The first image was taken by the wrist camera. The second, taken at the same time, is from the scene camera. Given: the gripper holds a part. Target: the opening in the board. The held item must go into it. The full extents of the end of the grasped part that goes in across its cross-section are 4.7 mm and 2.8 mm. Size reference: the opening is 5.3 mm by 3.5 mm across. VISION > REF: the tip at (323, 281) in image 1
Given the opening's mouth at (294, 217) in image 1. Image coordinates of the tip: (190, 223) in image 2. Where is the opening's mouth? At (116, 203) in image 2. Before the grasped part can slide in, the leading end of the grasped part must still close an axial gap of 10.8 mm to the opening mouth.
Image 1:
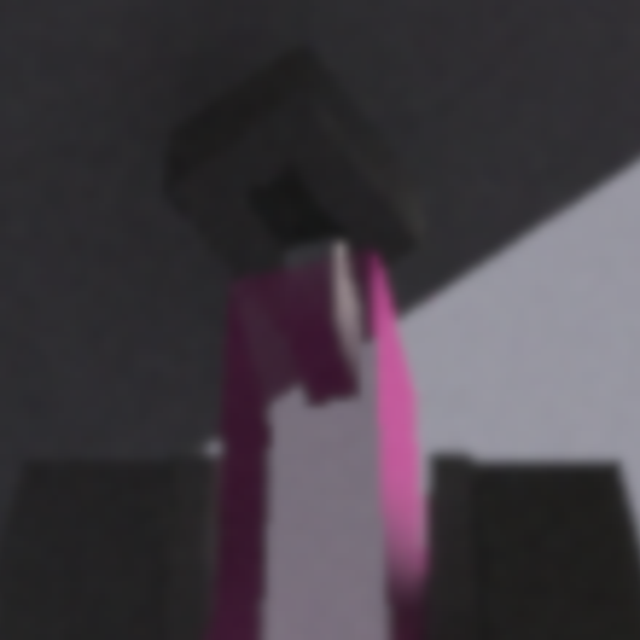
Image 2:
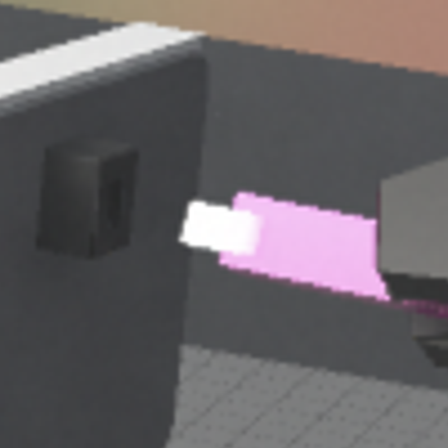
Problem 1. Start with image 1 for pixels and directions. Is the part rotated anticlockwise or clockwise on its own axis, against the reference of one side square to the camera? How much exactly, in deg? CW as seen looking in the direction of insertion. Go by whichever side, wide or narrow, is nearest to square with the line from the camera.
15° anticlockwise
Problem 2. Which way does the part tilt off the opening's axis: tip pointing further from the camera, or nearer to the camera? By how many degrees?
0°
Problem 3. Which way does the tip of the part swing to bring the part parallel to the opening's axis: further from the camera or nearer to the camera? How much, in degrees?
0°
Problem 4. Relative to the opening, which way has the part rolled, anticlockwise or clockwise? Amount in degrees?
21° clockwise
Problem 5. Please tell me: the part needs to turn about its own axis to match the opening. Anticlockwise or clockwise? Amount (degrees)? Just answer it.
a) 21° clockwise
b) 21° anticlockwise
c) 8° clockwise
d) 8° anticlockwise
b
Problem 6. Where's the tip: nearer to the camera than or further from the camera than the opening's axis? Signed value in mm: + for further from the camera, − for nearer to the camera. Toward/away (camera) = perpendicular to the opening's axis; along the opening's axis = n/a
-1
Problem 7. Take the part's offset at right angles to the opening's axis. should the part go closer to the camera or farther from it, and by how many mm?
farther from the camera, 1 mm
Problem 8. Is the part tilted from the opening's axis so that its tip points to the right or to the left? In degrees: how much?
0°
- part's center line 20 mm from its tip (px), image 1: (322, 469)
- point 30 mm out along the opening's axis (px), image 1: (292, 481)
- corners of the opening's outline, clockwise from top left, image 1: (242, 199), (291, 167), (346, 235), (297, 267)
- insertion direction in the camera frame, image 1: [-0.03, -0.33, 0.94]
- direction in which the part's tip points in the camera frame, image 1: [-0.02, -0.34, 0.94]
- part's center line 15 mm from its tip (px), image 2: (307, 248)
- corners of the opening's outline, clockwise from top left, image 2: (111, 183), (124, 178), (120, 222), (107, 227)
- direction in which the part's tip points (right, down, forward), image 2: [-0.90, -0.20, 0.38]
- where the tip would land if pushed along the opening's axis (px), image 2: (108, 206)
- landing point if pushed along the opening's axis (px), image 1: (321, 198)
